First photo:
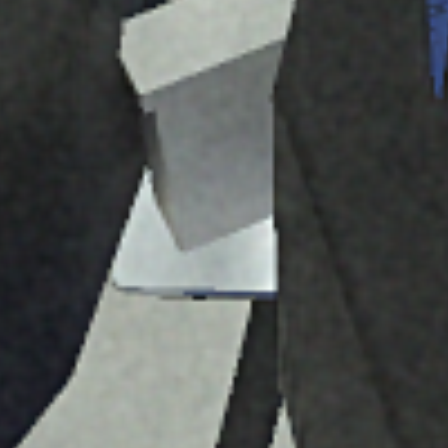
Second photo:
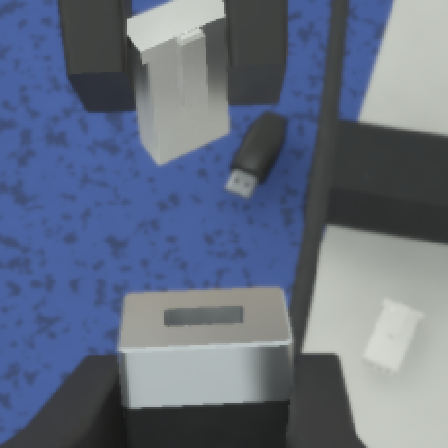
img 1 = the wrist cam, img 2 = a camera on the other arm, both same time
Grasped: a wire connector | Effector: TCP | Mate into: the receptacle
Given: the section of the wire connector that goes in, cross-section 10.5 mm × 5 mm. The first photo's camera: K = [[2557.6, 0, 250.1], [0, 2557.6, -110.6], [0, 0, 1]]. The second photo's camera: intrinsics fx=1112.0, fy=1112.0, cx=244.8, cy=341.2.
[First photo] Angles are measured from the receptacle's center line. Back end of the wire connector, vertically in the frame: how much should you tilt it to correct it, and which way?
29°, down
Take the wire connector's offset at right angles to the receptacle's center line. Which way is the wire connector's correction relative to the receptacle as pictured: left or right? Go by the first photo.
Left
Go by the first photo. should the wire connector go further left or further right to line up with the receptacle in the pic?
further left
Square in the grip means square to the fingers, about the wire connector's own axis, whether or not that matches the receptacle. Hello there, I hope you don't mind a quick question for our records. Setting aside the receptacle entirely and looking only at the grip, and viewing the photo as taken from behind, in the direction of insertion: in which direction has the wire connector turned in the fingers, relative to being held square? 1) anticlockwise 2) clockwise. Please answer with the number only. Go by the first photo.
1
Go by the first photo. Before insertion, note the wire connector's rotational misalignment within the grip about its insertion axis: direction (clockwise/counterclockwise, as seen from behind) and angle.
Counterclockwise, 28°
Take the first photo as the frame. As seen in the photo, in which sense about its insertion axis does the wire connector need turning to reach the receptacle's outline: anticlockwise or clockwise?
clockwise
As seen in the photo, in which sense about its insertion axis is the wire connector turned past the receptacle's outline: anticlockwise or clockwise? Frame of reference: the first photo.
anticlockwise
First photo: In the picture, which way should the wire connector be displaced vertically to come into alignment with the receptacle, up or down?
Up
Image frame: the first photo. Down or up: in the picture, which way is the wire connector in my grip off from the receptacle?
down
